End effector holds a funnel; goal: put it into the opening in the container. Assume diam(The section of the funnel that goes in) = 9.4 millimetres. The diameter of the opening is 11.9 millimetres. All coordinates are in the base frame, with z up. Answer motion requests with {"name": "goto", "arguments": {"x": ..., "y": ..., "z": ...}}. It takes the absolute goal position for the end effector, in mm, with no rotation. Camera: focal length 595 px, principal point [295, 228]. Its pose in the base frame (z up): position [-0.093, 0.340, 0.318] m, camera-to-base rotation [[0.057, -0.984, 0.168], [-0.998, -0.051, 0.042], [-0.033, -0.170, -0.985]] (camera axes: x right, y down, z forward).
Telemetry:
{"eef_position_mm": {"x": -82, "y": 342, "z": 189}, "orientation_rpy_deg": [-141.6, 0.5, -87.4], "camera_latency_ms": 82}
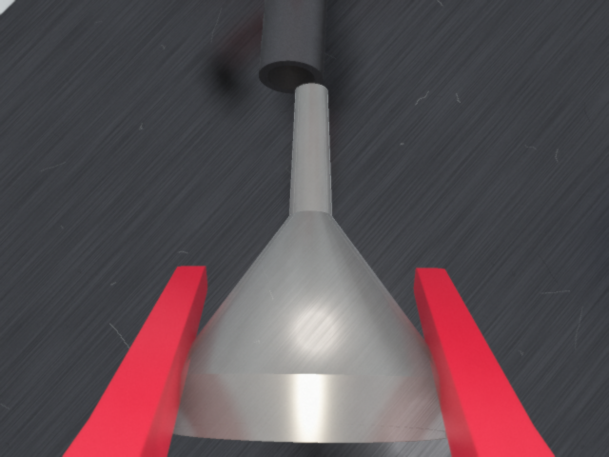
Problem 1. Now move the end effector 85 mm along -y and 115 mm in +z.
{"name": "goto", "arguments": {"x": -82, "y": 257, "z": 304}}

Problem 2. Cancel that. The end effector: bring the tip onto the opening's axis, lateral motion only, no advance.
{"name": "goto", "arguments": {"x": -83, "y": 348, "z": 180}}
